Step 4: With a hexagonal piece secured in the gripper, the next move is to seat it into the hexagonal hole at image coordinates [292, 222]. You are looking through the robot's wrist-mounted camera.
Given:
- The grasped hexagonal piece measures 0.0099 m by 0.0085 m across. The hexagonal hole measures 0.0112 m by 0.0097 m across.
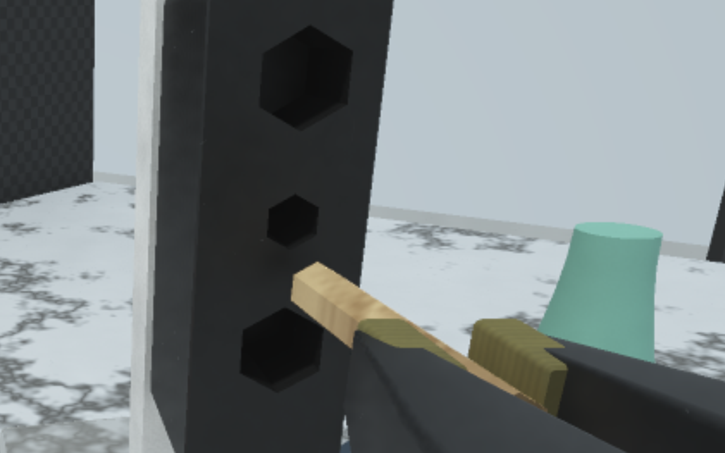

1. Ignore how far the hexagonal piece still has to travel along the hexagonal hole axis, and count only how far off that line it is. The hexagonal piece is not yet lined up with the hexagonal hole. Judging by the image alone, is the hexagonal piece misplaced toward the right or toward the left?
Toward the right
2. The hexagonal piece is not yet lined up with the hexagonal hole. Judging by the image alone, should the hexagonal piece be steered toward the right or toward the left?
Toward the left
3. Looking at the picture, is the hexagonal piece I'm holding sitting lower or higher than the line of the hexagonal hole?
lower
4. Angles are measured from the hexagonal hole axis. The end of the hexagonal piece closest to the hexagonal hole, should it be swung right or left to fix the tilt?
It should be swung right.
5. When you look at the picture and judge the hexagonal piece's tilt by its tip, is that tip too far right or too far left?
The tip is too far left.
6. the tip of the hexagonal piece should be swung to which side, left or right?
right
